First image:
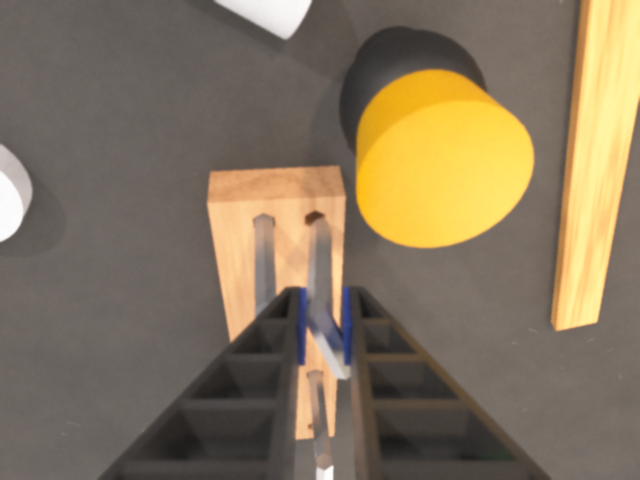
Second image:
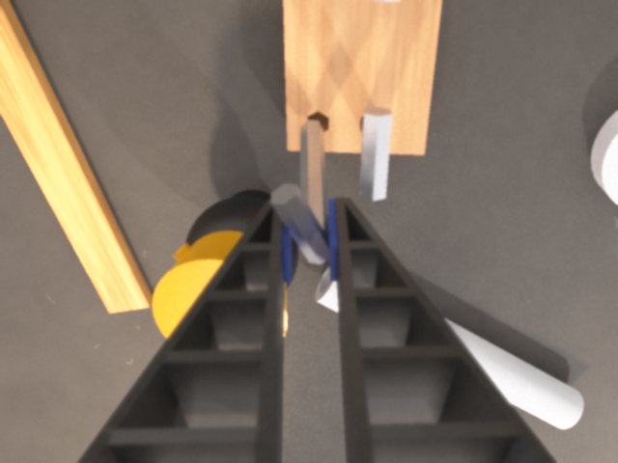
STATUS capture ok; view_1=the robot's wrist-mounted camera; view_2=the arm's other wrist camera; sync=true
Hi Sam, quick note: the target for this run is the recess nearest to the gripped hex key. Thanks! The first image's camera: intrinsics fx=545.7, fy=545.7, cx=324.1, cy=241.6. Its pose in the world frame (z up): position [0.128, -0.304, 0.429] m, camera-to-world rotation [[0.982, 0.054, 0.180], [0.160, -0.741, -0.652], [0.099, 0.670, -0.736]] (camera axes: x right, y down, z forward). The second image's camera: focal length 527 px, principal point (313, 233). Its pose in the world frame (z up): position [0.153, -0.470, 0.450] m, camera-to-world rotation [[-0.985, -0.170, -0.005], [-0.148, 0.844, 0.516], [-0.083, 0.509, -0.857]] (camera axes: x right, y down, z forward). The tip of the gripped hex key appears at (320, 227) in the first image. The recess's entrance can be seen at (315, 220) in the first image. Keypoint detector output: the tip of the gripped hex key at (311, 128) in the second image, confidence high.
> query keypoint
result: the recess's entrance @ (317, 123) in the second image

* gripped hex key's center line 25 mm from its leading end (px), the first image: (320, 267)
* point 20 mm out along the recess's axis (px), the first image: (320, 262)
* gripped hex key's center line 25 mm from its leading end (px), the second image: (313, 180)
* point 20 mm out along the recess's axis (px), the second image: (312, 147)
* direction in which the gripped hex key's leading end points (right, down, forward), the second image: [-0.02, -0.70, 0.71]
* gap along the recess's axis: 4.0 mm
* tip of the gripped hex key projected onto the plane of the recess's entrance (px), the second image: (312, 123)
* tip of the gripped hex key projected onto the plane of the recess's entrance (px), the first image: (319, 219)
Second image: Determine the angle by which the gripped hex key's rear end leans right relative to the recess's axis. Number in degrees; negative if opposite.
9
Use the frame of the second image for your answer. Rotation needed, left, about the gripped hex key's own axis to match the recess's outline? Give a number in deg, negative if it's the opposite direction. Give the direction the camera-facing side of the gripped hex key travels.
-23
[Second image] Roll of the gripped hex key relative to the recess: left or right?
left
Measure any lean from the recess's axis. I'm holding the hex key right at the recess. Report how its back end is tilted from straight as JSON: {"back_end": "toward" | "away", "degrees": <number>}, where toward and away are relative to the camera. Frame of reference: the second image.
{"back_end": "away", "degrees": 12}
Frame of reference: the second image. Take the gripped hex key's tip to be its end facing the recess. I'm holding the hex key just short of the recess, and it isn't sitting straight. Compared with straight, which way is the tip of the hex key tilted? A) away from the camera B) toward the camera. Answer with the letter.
B
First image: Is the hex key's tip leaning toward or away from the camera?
It's leaning away from the camera.
